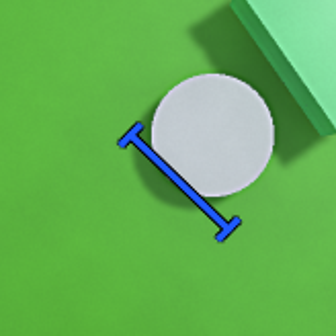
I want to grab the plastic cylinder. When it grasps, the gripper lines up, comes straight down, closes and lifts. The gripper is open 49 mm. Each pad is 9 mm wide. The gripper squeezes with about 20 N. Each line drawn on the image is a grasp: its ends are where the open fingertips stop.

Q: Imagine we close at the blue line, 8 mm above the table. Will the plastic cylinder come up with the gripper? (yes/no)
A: no
